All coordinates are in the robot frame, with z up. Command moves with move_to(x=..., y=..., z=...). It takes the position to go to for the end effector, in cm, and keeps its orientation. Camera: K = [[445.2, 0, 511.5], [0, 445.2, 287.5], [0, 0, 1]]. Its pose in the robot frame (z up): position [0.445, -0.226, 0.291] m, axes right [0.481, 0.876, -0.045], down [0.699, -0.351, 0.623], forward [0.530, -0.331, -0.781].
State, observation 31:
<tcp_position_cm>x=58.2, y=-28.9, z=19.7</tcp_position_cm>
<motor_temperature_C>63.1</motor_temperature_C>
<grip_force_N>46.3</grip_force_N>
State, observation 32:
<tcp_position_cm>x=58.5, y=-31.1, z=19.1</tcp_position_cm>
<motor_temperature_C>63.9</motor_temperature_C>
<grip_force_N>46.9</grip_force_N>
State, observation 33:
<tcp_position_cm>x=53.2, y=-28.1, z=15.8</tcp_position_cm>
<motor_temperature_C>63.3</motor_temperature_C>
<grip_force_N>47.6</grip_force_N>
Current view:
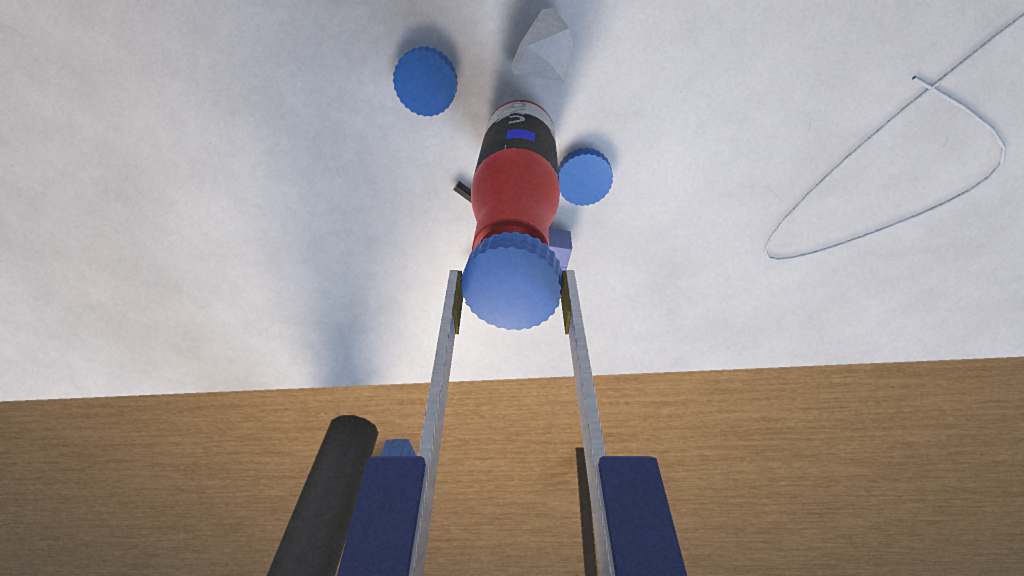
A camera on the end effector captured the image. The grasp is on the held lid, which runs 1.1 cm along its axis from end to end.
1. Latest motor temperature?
63.3 C
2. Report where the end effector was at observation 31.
x=58.2, y=-28.9, z=19.7
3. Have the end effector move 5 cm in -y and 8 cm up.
move_to(x=53.2, y=-33.1, z=23.8)
